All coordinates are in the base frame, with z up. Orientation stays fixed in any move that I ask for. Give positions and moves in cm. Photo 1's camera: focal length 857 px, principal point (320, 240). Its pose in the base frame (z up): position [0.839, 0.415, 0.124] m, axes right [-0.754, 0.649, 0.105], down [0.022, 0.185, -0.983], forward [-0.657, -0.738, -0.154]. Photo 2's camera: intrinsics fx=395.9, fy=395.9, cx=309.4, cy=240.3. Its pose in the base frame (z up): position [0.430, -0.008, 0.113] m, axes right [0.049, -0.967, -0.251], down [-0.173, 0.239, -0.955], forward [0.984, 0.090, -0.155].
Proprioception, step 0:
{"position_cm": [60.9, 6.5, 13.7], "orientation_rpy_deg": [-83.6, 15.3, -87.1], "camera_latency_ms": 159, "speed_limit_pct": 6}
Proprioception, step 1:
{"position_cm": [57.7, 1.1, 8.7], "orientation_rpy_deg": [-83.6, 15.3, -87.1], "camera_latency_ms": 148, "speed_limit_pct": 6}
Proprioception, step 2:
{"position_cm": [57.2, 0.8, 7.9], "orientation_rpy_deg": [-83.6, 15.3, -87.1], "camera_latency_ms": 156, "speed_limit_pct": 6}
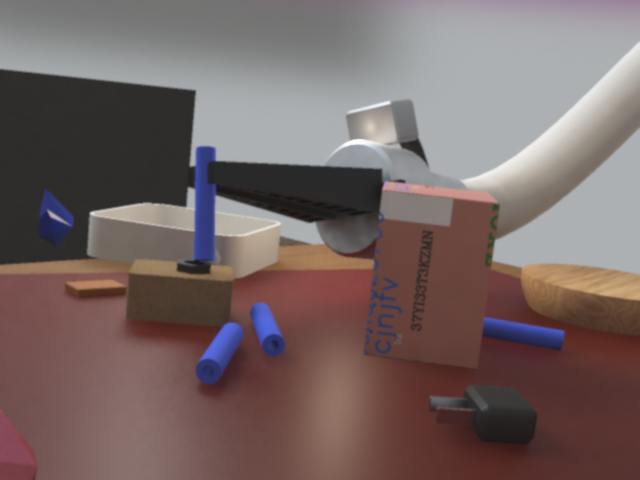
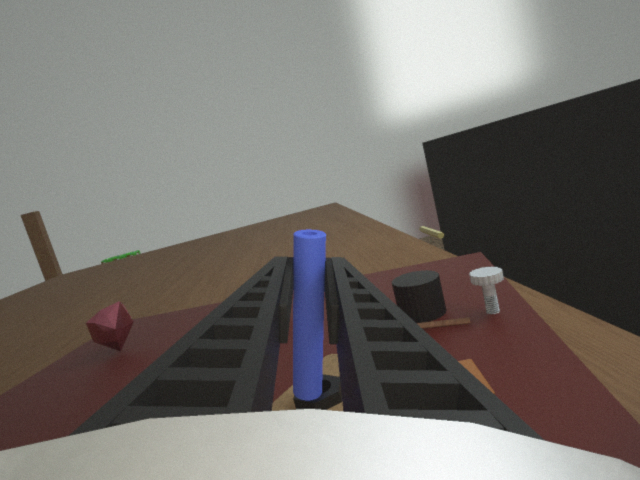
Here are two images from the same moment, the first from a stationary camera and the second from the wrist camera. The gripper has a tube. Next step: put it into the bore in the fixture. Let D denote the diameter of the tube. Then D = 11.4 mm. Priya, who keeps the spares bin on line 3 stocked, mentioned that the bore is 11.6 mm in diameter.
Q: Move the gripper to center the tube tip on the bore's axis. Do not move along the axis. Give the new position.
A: [57.6, 0.5, 7.9]
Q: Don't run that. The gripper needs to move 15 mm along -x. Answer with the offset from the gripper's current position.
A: [-1.5, 0.0, 0.0]
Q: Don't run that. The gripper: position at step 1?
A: [57.7, 1.1, 8.7]
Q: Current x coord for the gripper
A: 57.2 cm
